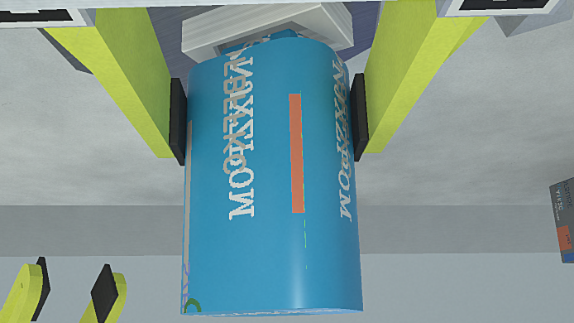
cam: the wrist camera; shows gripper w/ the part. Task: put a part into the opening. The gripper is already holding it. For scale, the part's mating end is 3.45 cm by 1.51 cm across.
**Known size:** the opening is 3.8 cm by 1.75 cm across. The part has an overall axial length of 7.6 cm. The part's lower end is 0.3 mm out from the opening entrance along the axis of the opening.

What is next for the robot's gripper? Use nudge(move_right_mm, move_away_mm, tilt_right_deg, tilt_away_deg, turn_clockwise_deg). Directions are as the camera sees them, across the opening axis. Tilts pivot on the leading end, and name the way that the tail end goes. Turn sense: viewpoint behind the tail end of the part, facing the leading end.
nudge(0.1, 0.1, 0, 0, 0)
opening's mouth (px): (267, 49)
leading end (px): (267, 50)
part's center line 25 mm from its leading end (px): (268, 128)
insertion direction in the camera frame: [-0.02, -0.96, 0.28]
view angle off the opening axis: 60 deg
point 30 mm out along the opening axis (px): (269, 144)
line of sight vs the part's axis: 60 deg
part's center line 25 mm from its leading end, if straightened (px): (268, 128)
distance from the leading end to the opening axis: 0 mm
